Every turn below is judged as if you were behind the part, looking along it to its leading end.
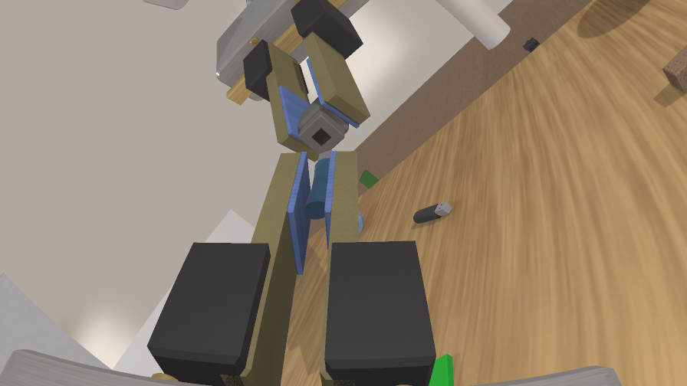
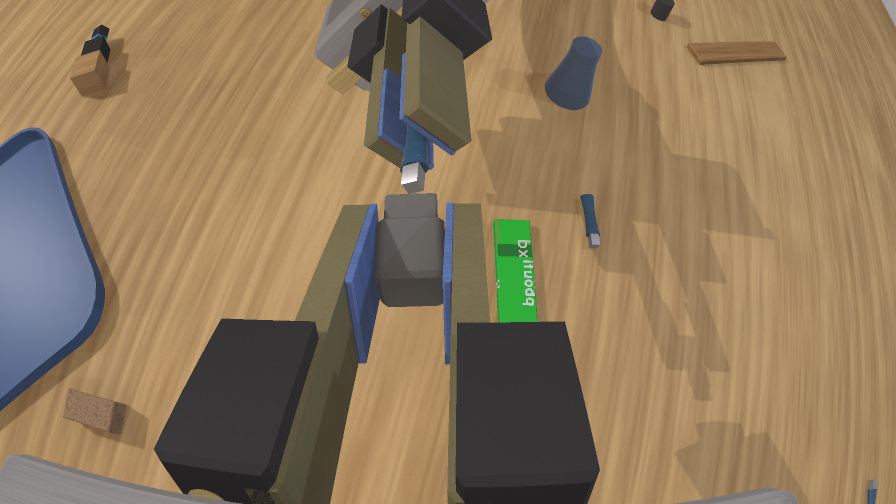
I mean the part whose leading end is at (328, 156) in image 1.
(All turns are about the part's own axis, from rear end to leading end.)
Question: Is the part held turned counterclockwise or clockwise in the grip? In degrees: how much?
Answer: 21.7° counterclockwise
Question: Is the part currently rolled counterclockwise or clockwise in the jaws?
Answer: Counterclockwise
